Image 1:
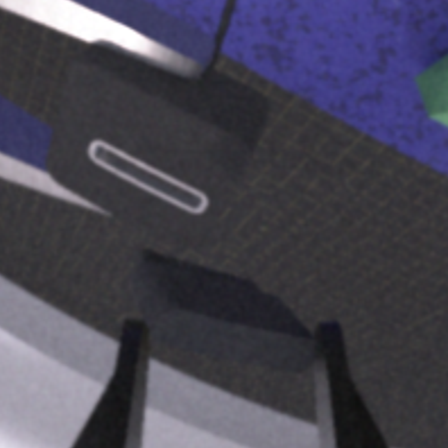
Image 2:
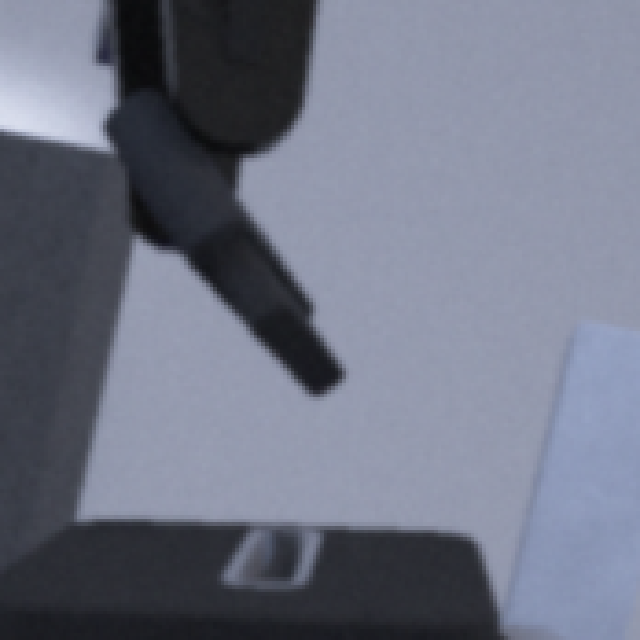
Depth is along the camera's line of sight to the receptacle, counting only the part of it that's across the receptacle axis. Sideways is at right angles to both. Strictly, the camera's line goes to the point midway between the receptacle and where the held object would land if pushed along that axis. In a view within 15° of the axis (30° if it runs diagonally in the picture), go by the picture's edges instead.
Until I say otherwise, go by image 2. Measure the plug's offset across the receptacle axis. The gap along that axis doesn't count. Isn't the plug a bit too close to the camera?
No
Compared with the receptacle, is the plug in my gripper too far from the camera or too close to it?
It's too far from the camera.
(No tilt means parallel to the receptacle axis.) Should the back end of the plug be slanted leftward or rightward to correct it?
It should be slanted rightward.
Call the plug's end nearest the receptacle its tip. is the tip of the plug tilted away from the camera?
no
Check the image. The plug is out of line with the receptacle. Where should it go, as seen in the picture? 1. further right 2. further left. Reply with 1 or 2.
2
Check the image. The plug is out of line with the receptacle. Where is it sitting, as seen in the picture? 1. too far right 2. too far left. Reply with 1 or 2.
1
